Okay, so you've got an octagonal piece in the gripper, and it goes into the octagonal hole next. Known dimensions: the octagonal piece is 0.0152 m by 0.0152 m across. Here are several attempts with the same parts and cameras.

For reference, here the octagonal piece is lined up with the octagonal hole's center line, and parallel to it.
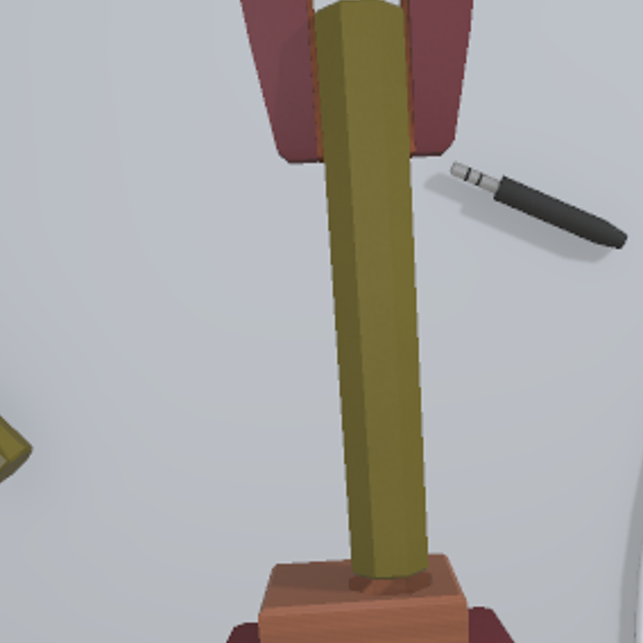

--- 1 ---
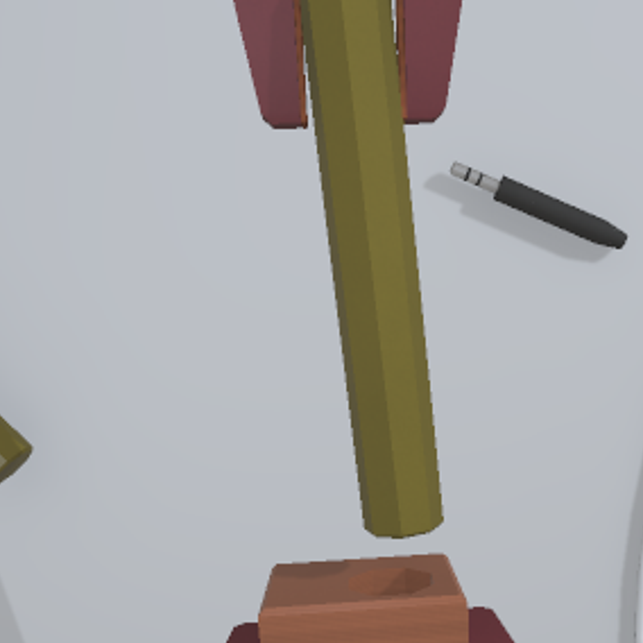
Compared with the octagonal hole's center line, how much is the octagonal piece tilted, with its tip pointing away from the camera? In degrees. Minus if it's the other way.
0

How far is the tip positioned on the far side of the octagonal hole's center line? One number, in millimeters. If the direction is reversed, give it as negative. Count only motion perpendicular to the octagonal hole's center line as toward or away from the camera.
5

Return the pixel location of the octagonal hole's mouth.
(390, 581)

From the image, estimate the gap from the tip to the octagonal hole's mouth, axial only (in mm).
10

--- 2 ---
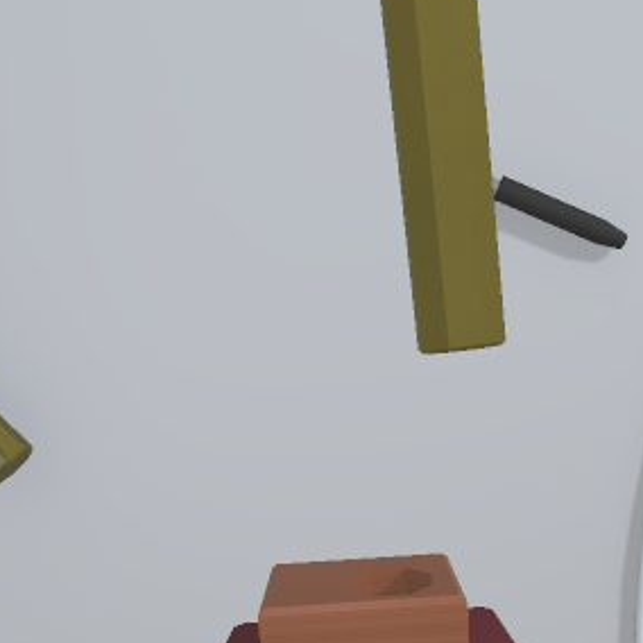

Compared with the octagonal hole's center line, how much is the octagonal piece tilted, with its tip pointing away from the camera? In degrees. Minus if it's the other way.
0

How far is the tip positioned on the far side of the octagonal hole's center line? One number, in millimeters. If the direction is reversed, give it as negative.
-5

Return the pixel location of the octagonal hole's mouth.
(390, 581)

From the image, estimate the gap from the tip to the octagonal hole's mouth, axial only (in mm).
45

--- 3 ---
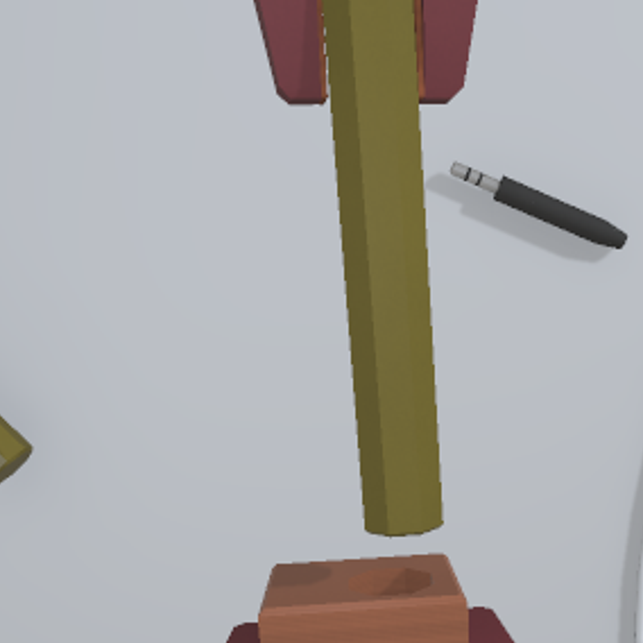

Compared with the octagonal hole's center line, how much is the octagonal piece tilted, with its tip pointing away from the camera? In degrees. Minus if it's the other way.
0

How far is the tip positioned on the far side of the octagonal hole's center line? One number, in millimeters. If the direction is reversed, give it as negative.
-2

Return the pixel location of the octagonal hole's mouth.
(390, 581)

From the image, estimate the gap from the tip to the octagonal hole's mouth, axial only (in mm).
12

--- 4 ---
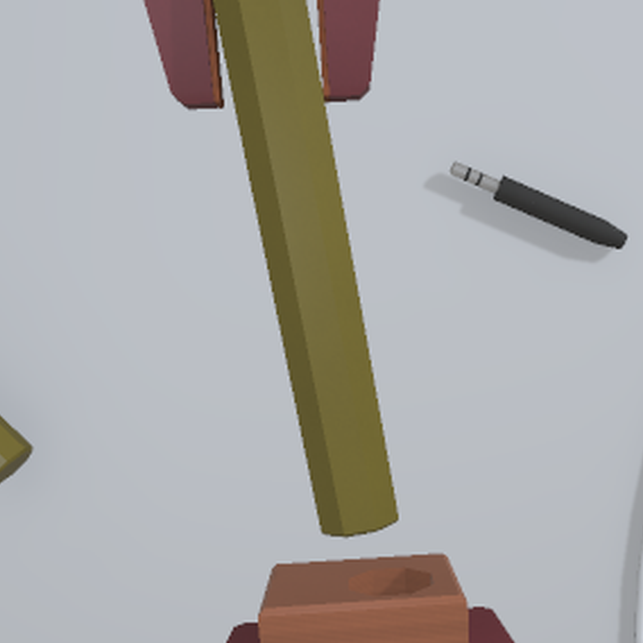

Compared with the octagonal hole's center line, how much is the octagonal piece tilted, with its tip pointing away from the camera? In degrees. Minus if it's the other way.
1

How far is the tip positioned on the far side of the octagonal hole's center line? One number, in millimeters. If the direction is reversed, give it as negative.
-2

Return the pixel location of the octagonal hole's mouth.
(390, 581)

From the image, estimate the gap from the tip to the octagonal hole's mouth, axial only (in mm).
13

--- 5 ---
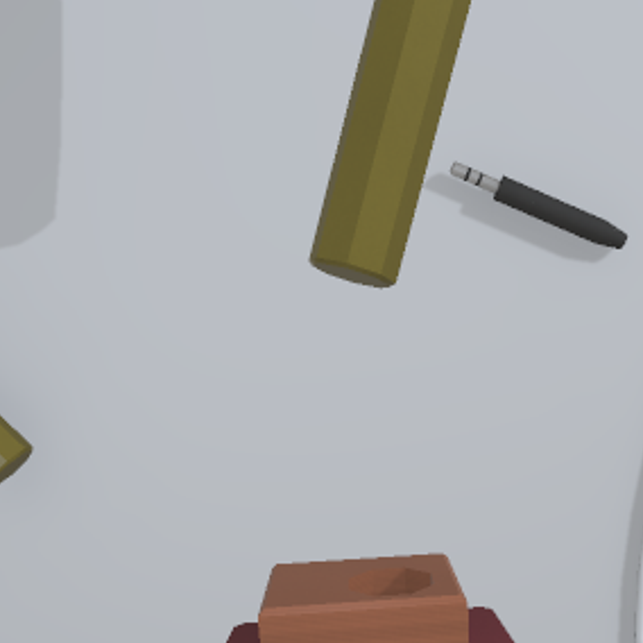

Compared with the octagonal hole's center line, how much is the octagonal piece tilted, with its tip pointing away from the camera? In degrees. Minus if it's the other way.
-6

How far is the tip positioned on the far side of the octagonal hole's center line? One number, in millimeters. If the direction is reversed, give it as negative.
-4

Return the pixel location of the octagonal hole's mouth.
(390, 581)

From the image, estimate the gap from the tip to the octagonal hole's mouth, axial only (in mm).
60

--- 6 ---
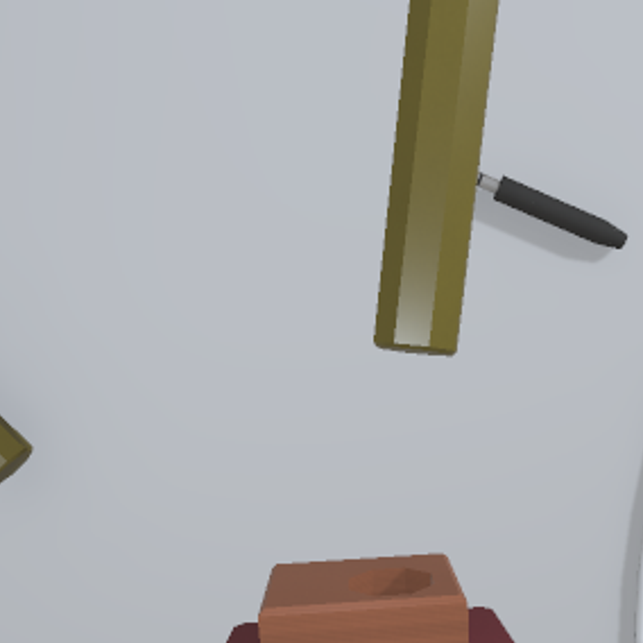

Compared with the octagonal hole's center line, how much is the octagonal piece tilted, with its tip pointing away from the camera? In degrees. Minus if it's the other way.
-5

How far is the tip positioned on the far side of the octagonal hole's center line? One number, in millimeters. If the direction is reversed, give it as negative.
-1

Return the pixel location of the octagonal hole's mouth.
(390, 581)

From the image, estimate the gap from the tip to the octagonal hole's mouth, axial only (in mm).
45

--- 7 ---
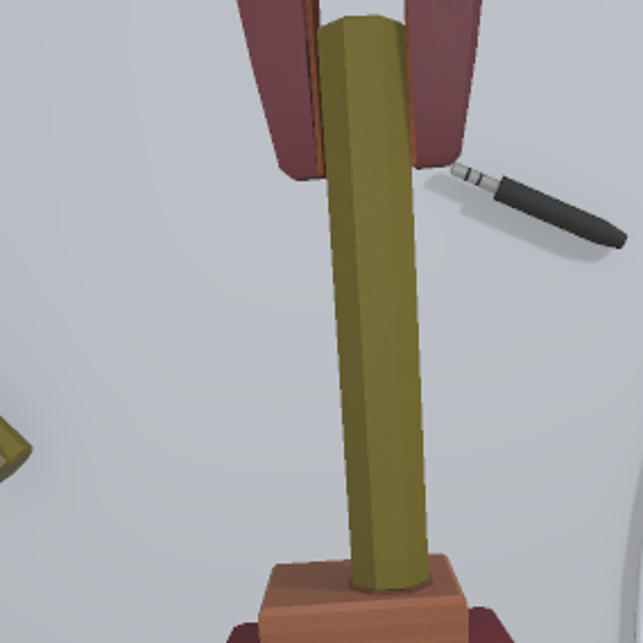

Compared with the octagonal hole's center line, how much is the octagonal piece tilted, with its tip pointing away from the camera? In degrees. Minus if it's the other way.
0

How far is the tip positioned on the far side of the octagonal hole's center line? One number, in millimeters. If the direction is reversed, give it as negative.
0

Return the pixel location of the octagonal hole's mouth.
(390, 581)

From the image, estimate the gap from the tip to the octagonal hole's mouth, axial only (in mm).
0
